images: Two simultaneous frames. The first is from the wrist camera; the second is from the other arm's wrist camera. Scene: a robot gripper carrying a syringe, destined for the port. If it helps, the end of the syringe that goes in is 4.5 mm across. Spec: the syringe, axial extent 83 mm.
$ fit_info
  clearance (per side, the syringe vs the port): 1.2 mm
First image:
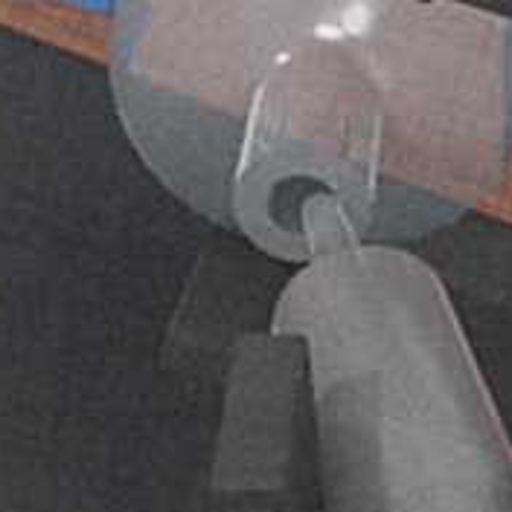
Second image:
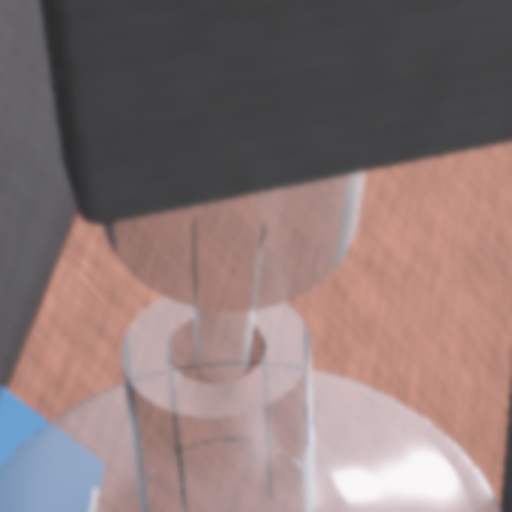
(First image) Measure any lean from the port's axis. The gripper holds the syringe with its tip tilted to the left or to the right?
The tip is tilted to the left.
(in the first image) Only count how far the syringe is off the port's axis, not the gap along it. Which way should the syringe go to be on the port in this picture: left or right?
left
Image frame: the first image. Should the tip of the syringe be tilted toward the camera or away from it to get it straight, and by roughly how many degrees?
Toward the camera, 4°
